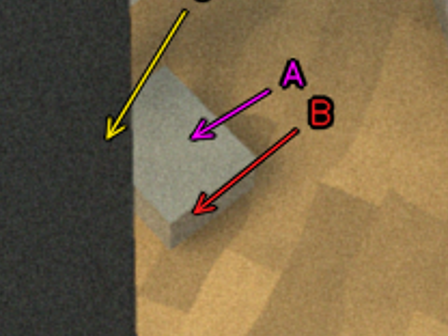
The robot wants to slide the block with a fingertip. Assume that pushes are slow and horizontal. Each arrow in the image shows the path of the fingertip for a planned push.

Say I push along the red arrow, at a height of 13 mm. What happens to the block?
It slides, and turns clockwise by about 45° (seen from above).
